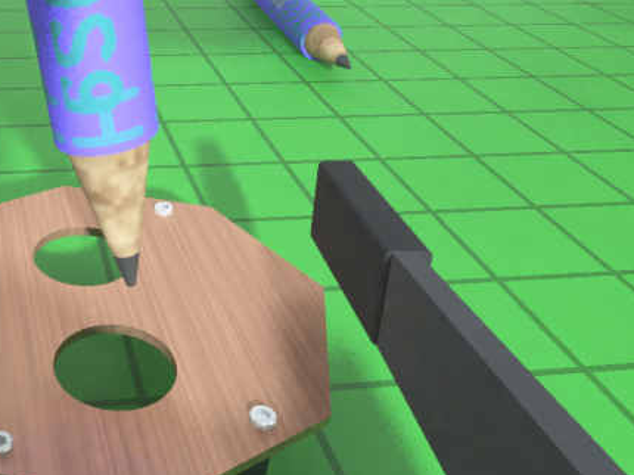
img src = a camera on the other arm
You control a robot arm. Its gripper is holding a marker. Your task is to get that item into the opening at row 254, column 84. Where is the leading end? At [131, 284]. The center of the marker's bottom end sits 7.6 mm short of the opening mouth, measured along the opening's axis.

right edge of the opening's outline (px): [135, 258]
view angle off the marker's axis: 55.4°
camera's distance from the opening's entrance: 15.9 cm
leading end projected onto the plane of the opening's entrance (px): [128, 317]
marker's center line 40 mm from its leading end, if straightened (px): [148, 75]

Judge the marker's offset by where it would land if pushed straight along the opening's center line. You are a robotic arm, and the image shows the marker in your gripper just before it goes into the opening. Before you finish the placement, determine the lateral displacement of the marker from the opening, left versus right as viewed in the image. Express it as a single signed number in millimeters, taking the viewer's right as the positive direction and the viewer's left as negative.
+9.4 mm

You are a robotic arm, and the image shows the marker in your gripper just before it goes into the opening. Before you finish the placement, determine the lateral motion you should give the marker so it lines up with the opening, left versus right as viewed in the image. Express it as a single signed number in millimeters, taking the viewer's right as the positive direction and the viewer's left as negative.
-9.4 mm

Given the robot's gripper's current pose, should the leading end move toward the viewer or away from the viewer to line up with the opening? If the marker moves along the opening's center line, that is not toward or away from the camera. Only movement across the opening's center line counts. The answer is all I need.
away

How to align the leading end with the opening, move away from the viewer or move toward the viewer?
away

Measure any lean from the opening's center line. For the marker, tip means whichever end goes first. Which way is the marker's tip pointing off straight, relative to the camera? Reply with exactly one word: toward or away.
toward

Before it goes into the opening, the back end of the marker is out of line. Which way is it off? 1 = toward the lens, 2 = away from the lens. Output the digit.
2

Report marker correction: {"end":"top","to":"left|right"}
{"end":"top","to":"right"}
